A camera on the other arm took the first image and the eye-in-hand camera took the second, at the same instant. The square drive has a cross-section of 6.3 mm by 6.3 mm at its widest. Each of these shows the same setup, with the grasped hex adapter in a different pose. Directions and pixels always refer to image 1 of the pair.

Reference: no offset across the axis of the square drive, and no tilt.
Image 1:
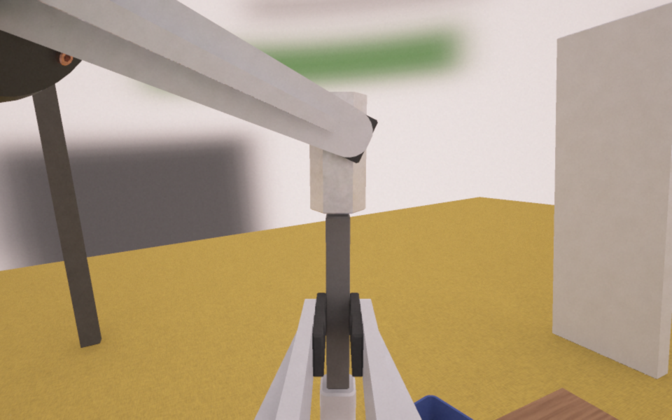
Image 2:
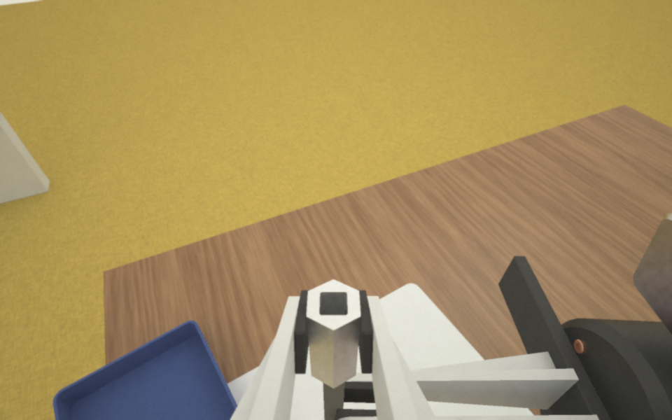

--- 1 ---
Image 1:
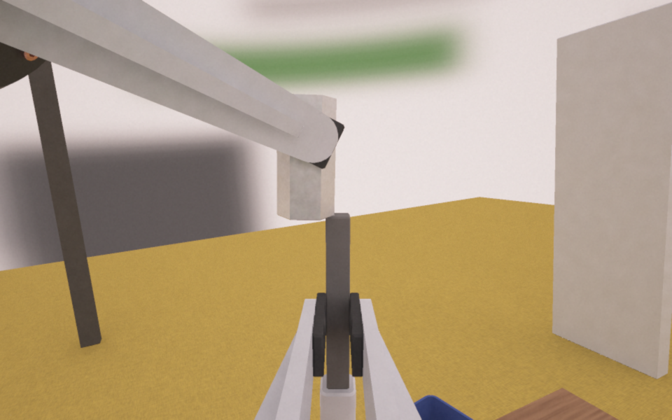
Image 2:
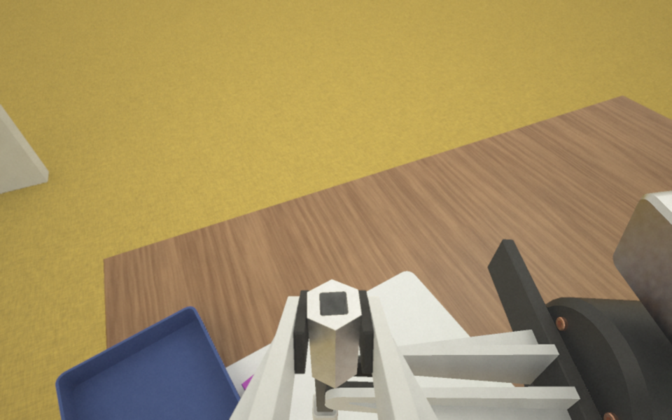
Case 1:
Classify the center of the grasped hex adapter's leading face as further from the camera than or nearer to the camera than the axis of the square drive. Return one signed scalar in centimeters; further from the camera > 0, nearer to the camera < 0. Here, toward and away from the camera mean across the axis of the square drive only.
-0.29

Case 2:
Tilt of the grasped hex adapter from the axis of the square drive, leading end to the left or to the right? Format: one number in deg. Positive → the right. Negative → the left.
-1

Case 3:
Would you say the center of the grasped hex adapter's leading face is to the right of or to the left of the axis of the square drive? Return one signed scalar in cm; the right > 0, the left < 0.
-0.83
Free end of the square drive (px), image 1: [337, 214]
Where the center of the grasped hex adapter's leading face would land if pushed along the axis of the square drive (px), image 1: [305, 216]
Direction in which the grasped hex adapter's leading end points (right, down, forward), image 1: [-0.02, 0.99, 0.17]
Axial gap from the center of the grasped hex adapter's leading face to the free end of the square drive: 0.03 cm

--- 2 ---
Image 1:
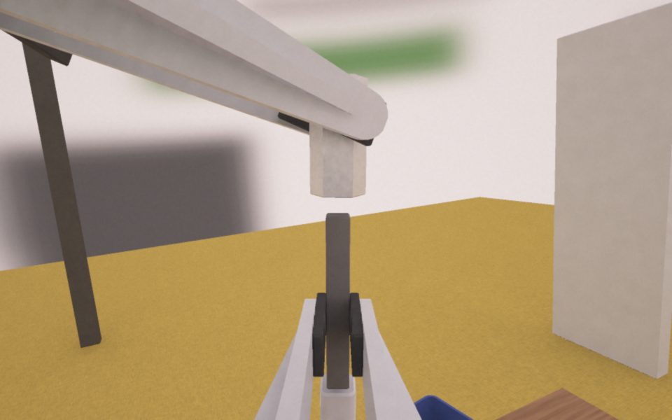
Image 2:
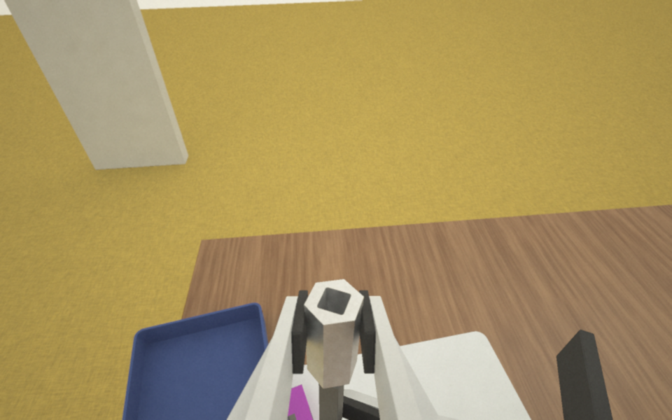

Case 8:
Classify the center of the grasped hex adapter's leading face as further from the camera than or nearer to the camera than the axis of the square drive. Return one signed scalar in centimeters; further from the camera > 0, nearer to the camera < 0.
0.00

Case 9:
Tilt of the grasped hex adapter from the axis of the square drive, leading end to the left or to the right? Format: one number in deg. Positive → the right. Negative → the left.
0

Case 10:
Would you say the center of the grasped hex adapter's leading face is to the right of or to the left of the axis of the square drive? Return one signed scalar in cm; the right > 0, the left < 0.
0.00
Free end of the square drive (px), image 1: [337, 214]
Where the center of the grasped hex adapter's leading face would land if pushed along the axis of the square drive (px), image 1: [337, 214]
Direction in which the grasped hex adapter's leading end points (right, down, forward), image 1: [0.00, 0.98, 0.17]
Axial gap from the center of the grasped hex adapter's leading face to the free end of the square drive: 0.53 cm

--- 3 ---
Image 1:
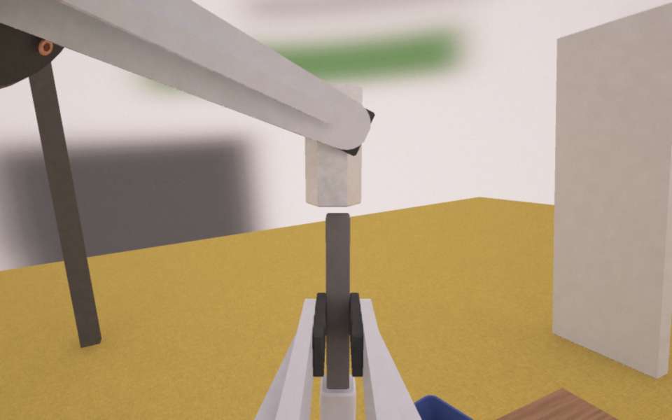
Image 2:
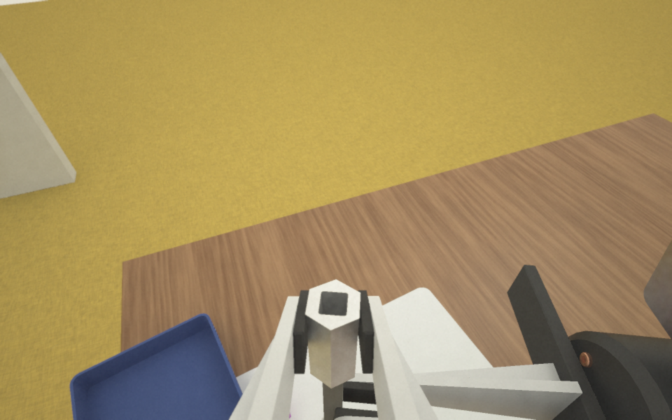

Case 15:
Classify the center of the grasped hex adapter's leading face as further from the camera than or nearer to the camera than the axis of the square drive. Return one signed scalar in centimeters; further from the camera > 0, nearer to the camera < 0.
-0.01

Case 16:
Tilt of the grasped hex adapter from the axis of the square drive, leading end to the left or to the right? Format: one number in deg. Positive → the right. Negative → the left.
0

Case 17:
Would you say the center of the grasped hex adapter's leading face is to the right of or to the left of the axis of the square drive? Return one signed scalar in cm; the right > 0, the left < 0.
-0.12
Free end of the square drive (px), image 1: [337, 214]
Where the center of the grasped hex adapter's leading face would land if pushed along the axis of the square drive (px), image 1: [333, 214]
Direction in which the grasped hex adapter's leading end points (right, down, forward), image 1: [0.00, 0.99, 0.17]
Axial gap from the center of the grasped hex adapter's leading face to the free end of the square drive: 0.30 cm

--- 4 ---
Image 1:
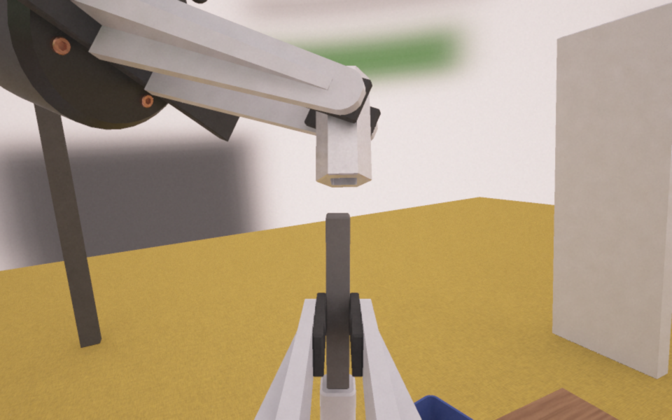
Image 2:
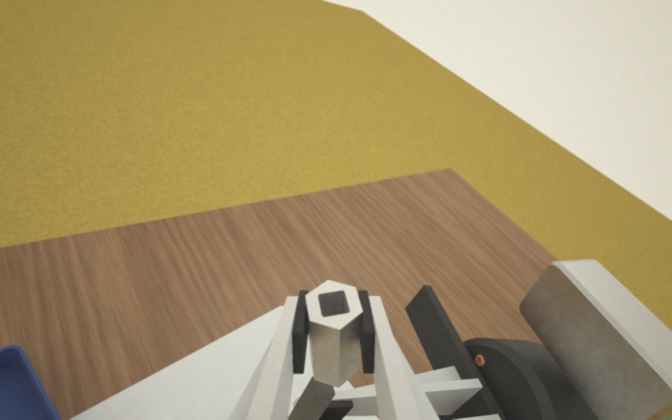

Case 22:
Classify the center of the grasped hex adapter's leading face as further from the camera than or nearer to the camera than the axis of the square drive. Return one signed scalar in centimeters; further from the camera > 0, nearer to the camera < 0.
-0.02

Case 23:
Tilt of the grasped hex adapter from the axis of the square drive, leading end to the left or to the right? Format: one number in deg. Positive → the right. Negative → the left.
1

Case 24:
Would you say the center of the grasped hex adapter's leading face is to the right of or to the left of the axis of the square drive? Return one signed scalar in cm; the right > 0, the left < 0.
0.15
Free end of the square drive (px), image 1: [337, 214]
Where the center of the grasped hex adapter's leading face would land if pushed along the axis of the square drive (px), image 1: [343, 214]
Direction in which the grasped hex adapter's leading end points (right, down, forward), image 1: [0.01, 0.98, -0.20]
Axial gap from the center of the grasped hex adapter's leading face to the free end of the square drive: 0.87 cm
